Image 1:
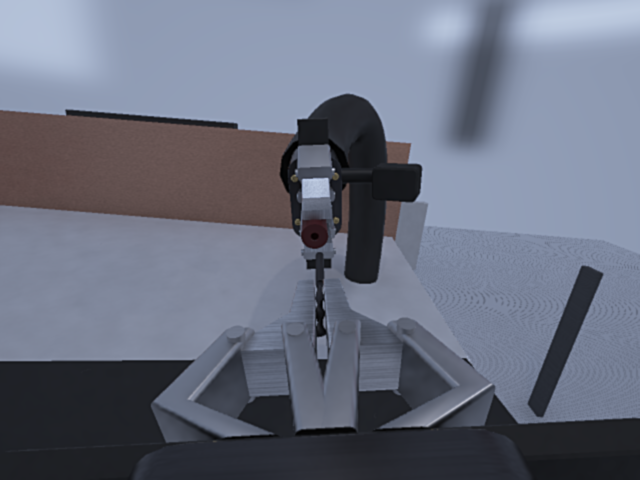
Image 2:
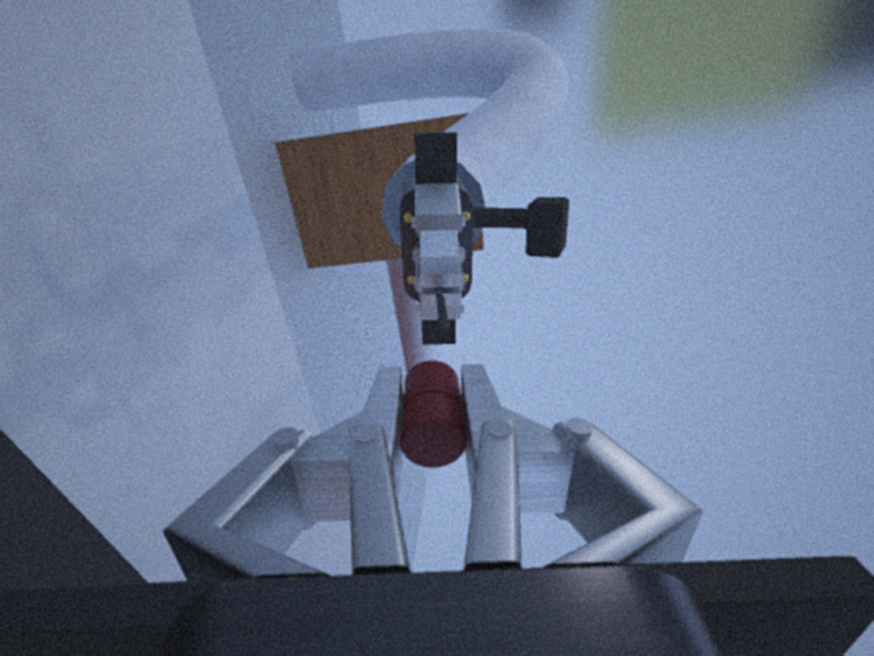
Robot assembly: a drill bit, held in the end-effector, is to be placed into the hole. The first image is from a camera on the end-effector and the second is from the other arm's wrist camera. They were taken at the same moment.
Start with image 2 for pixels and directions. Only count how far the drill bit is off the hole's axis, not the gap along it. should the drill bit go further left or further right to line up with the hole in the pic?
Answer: further left
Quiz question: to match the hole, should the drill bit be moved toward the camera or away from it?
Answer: Away from it
